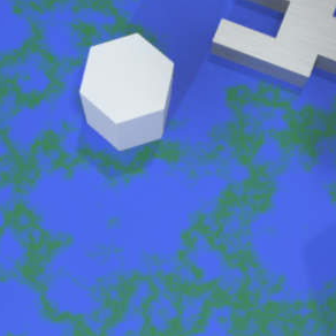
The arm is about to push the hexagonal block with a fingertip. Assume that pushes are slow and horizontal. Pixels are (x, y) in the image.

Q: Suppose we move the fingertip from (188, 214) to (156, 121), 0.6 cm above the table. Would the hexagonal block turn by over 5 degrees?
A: Yes.
